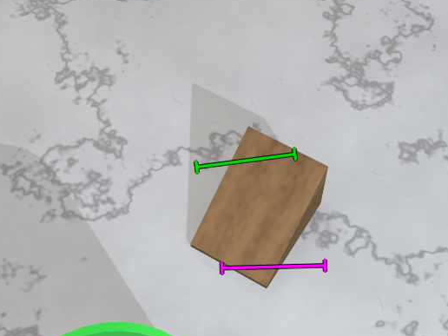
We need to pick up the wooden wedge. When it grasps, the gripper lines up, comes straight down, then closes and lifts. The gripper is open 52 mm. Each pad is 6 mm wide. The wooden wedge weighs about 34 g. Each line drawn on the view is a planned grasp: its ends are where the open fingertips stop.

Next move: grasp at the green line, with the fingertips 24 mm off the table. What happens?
It slips out as the fingers close.
